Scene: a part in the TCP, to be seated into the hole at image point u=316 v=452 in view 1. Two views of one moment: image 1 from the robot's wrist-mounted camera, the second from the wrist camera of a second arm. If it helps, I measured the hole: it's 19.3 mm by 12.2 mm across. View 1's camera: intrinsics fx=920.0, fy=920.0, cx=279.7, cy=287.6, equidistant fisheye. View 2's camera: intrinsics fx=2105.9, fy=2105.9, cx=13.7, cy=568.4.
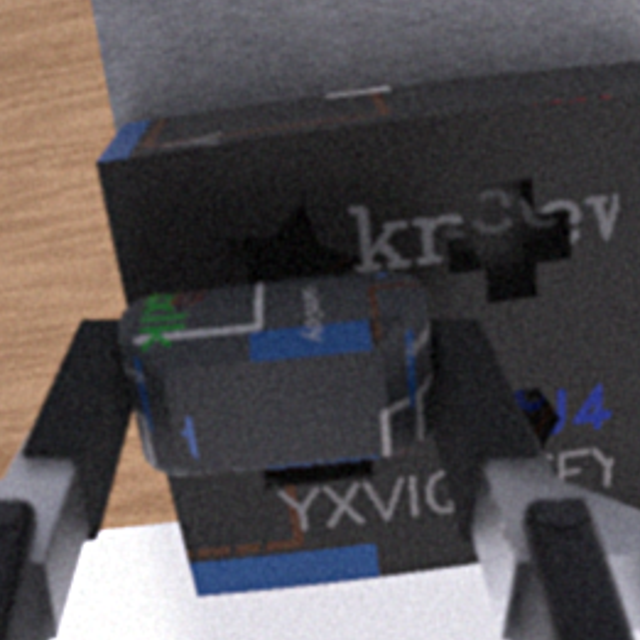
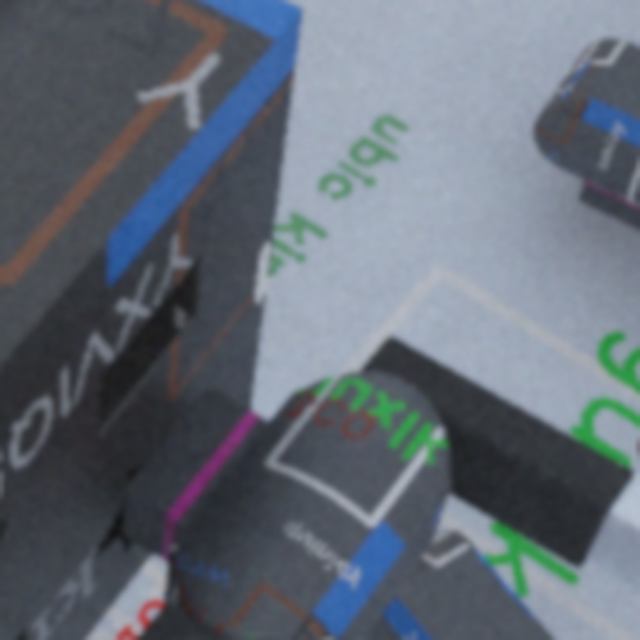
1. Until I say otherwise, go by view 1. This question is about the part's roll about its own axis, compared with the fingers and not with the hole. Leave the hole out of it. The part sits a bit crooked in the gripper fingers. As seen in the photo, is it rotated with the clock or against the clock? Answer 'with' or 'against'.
against

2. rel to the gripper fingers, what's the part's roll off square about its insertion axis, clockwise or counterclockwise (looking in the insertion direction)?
counterclockwise

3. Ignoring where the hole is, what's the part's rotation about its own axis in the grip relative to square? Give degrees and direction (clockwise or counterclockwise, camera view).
6° counterclockwise

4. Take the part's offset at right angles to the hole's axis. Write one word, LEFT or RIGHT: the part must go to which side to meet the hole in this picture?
RIGHT

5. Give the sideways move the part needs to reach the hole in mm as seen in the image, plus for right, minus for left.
+5 mm

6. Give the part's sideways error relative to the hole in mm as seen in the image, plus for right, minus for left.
-5 mm

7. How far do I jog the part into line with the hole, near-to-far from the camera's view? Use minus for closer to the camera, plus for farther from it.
+28 mm
